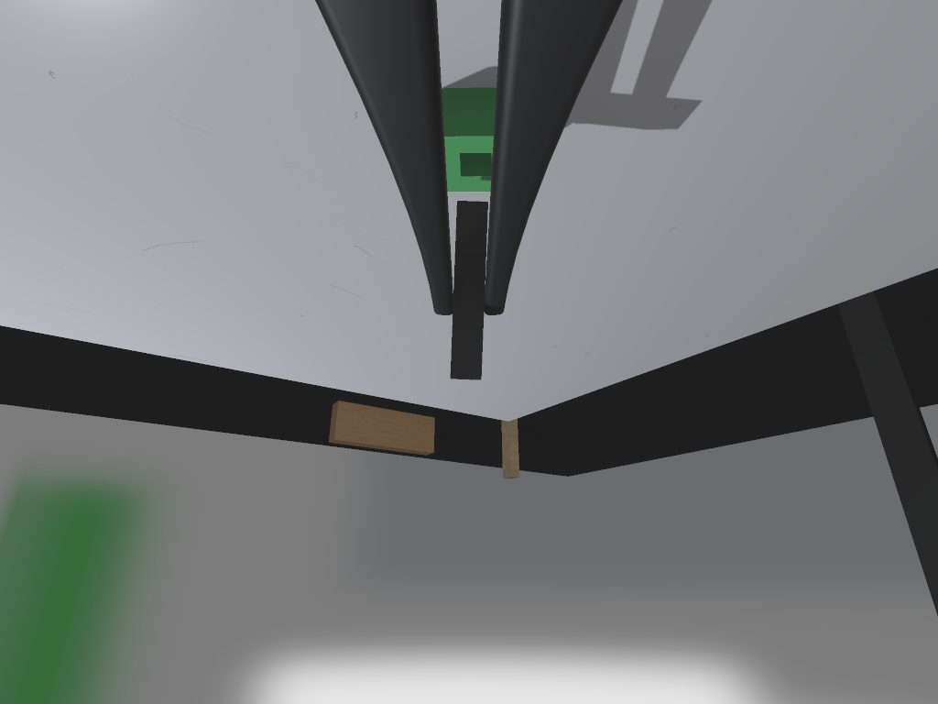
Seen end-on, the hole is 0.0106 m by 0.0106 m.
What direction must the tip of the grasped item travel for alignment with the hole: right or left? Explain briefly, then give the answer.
Tip at (472, 205), hole at (476, 164)
Gap along the axis ≈ 12.0 mm
Pushed straight in, it lands at (472, 177)
Its miss has a component of 3.5 px left
Scale that way ≈ 2.93 px/mm
Offset = 3.5 / 2.93 = 1.2 mm
Answer: Right
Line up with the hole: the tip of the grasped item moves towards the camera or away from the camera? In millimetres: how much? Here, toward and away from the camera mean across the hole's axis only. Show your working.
Tip at (472, 205), hole at (476, 164)
Gap along the axis ≈ 12.0 mm
Pushed straight in, it lands at (472, 177)
Its miss has a component of 12.3 px away from the camera
Scale that way ≈ 2.11 px/mm
Offset = 12.3 / 2.11 = 5.8 mm
Answer: Towards, 5.8 mm
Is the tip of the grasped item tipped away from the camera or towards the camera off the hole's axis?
Towards
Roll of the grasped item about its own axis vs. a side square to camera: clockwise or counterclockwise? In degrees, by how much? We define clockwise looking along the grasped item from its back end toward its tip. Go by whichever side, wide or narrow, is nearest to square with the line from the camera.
Counterclockwise, 1°
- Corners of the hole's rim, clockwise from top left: (459, 153), (492, 152), (491, 176), (460, 176)
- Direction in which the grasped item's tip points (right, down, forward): [0.04, -1.00, -0.01]
